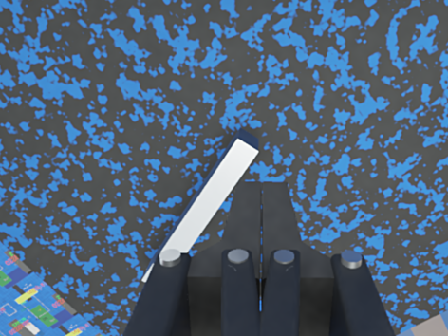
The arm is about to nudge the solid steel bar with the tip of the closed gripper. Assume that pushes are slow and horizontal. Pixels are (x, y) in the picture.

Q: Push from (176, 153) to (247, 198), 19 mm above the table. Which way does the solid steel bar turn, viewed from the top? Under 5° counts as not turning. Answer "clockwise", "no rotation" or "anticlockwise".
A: clockwise
